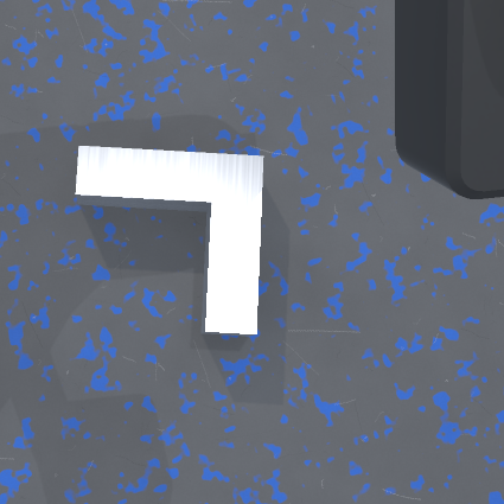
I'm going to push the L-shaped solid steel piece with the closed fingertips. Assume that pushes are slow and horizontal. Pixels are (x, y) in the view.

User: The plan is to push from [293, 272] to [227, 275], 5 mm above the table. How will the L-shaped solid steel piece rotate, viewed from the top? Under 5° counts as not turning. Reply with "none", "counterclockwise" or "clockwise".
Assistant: clockwise
